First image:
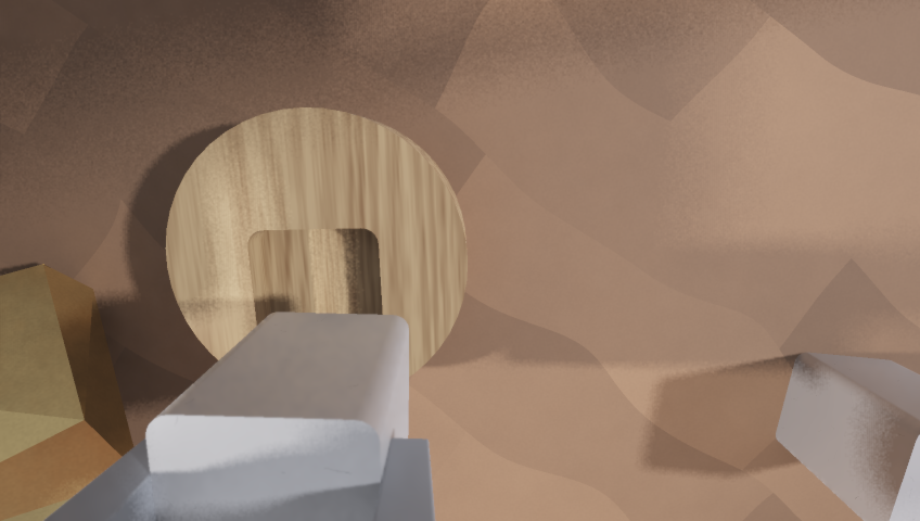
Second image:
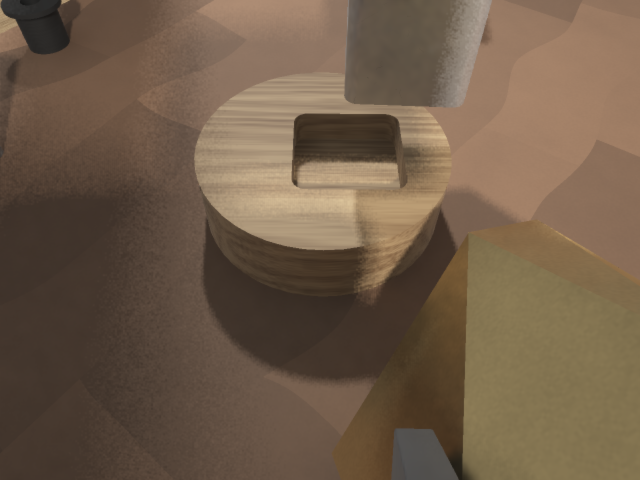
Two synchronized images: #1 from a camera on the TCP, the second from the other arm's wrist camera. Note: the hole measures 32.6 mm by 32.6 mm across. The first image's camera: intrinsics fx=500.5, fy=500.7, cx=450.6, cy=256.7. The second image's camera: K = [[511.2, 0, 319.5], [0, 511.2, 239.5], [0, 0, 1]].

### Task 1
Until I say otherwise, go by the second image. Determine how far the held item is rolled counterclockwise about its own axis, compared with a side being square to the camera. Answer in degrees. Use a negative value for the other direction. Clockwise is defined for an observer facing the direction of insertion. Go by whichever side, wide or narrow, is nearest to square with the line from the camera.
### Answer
8
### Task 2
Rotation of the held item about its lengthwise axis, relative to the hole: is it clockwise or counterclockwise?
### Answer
Clockwise
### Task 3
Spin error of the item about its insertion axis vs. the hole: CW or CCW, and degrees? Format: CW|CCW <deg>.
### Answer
CW 3
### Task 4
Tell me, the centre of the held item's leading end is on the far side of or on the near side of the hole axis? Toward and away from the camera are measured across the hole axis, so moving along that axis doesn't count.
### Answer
Far side
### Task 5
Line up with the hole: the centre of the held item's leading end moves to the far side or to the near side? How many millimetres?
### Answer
Near side, 10.9 mm
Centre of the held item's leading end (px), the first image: (337, 381)
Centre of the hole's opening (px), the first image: (317, 293)
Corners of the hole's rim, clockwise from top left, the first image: (245, 230), (377, 227), (384, 352), (260, 354)
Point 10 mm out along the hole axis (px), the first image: (305, 305)
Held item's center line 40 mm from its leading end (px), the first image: (271, 512)
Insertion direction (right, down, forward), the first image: [0.02, -0.22, 0.98]
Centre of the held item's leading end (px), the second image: (401, 70)
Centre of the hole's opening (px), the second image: (347, 149)
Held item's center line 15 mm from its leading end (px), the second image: (409, 18)
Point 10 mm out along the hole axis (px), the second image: (349, 122)
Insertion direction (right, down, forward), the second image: [-0.01, 0.61, 0.79]
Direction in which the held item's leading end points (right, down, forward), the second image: [-0.01, 0.61, 0.79]
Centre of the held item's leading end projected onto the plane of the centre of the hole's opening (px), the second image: (392, 129)
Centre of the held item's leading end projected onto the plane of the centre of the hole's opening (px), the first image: (356, 344)
